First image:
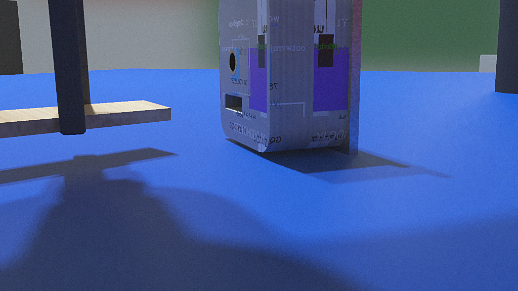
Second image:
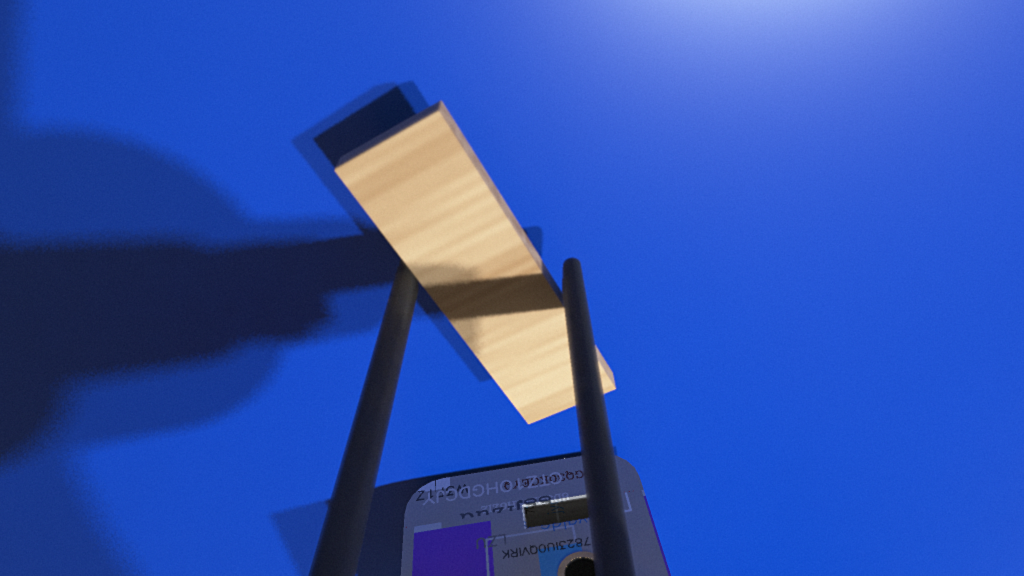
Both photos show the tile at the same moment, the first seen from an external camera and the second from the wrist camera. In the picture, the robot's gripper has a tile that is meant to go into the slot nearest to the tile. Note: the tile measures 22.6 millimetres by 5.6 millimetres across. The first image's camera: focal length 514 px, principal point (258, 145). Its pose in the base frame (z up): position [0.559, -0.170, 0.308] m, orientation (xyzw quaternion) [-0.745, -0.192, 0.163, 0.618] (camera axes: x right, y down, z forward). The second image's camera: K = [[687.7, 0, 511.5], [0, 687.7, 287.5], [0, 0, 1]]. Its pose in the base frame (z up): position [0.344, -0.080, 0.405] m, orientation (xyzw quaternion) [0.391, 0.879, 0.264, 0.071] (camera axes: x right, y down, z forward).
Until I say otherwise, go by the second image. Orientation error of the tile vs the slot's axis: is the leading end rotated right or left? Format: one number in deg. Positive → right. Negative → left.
21
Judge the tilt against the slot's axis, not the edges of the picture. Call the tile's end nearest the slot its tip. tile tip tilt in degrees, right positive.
21
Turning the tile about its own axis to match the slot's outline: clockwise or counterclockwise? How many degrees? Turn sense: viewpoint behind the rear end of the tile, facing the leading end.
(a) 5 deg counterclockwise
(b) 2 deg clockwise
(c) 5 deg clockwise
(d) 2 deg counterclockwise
a
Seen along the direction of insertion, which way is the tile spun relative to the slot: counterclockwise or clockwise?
It's spun clockwise.
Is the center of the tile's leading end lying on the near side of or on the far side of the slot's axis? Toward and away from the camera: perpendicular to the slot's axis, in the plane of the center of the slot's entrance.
Far side
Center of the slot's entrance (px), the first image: (233, 102)
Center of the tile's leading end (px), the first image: (157, 109)
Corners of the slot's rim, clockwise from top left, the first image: (225, 93), (241, 97), (241, 112), (225, 107)
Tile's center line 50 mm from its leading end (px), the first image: (47, 119)
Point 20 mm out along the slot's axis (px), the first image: (192, 104)
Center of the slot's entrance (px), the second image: (570, 509)
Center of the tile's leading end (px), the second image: (570, 399)
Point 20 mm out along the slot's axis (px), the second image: (562, 454)
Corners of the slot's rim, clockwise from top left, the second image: (523, 506), (612, 491), (618, 512), (526, 526)
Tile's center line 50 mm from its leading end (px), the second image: (459, 238)
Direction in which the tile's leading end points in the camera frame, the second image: [0.49, 0.72, 0.50]
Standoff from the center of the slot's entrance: 35.4 mm
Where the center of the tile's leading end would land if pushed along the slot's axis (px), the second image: (583, 500)
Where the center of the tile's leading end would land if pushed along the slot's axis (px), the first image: (230, 106)
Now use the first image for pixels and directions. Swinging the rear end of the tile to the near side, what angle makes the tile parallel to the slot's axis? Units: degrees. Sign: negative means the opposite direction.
-21
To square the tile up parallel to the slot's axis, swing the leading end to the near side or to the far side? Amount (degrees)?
Near side, 21 deg
